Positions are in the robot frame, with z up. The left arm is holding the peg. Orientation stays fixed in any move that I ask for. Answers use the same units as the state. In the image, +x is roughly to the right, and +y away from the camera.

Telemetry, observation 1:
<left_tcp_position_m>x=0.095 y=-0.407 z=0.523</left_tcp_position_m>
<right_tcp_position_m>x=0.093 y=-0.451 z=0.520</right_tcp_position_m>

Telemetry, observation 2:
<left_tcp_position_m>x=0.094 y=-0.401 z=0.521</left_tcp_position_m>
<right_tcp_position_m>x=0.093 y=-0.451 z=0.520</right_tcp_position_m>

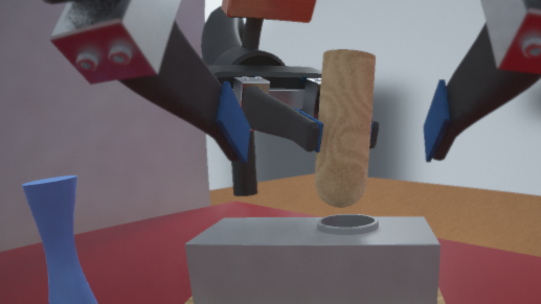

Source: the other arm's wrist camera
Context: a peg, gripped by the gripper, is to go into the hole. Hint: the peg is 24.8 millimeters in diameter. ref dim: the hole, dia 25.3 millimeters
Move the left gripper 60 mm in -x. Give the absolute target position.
x=0.034 y=-0.401 z=0.521
